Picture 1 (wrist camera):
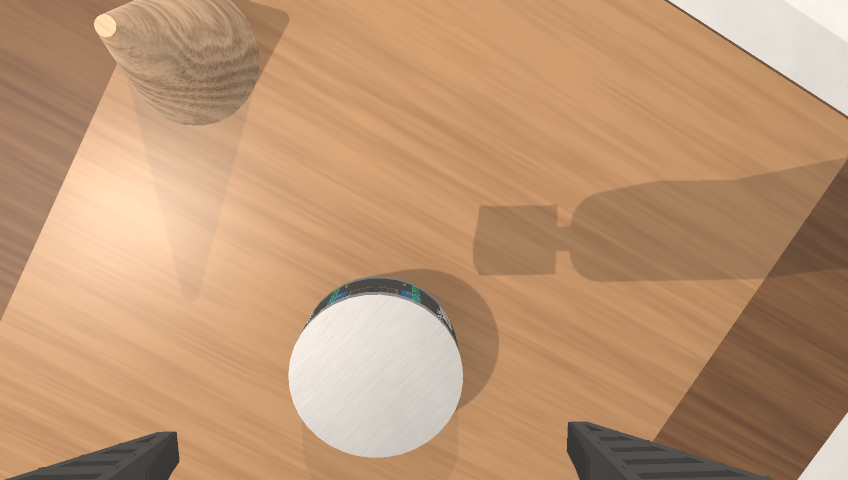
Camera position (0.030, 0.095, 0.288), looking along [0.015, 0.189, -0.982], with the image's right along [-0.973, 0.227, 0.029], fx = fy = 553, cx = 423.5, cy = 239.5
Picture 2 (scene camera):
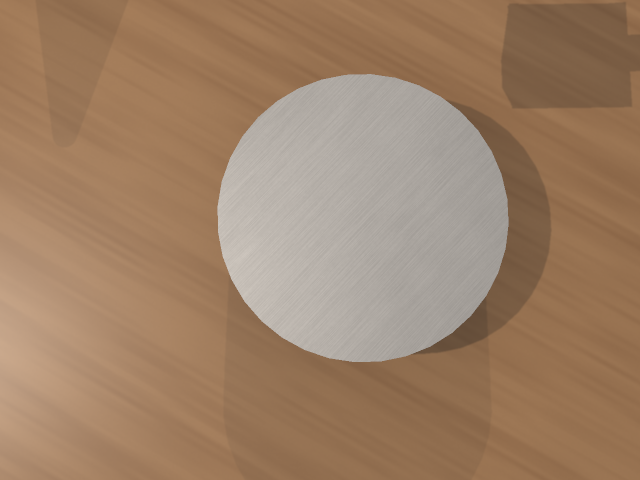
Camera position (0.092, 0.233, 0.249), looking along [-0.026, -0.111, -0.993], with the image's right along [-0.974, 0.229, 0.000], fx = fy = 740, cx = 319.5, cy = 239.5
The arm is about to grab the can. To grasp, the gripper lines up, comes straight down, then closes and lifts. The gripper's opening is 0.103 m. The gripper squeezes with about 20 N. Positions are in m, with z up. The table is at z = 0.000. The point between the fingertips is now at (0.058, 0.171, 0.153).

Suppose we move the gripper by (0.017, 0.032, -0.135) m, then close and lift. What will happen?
It's held firmly, and lifts cleanly.

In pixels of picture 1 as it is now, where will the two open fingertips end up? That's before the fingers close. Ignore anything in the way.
(273, 363) and (472, 358)

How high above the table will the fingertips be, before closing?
0.018 m

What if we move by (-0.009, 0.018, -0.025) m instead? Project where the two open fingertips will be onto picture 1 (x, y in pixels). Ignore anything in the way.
(257, 445) and (584, 437)

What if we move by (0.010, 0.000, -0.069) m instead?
(224, 352) and (491, 346)

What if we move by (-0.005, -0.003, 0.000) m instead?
(194, 431) and (584, 421)
